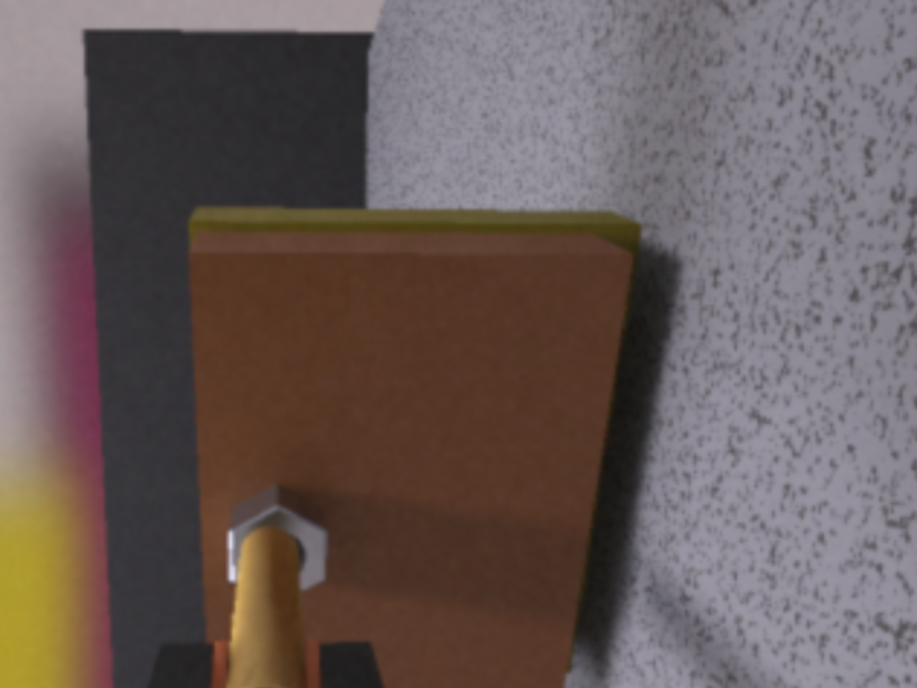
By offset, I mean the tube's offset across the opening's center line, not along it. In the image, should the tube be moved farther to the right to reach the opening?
Yes

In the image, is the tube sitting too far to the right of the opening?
No

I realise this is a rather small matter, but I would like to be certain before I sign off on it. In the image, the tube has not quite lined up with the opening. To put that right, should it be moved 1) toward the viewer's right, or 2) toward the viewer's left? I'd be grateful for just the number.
1

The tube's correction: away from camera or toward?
Away from the camera.

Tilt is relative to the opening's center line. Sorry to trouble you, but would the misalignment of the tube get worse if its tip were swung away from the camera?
Yes

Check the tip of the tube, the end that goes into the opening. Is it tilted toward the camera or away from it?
Away from it
